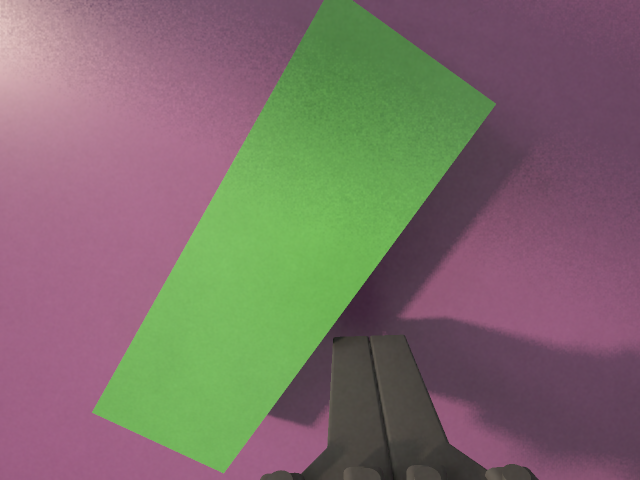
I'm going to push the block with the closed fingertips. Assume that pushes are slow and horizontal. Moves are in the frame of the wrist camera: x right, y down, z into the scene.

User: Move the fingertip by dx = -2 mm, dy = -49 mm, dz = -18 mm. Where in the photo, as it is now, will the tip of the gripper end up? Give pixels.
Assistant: (367, 194)

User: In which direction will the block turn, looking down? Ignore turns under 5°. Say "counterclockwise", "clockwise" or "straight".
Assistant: counterclockwise
